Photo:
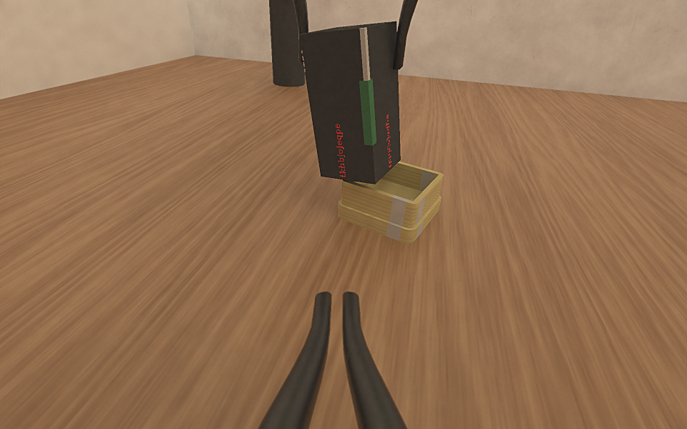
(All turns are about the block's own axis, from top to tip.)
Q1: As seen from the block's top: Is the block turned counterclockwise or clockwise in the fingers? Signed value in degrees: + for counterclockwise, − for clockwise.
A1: -28
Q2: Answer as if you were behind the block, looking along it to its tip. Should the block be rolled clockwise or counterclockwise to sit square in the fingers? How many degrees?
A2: 28° counterclockwise
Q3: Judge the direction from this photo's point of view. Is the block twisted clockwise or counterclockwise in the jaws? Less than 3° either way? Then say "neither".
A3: Clockwise
